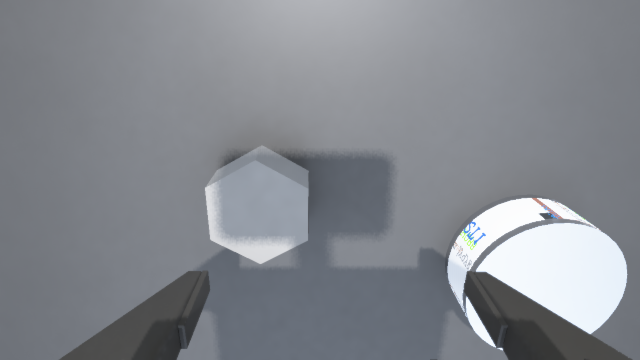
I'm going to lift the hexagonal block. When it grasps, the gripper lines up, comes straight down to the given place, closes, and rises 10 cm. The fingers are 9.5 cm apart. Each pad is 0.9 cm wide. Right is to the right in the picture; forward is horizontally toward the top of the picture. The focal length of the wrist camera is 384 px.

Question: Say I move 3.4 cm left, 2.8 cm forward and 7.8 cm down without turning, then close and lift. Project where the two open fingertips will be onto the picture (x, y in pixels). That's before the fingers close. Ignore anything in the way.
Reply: (176, 146) and (354, 147)

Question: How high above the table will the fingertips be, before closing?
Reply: 0.4 cm

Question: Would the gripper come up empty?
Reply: Yes

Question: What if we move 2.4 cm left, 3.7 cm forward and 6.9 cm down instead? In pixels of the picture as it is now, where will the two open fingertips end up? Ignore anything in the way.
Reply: (187, 133) and (376, 135)

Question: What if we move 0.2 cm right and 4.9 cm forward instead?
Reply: (200, 152) and (492, 154)

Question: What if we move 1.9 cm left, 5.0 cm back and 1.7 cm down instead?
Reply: (188, 347) and (394, 347)

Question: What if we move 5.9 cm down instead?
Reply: (238, 209) and (422, 210)
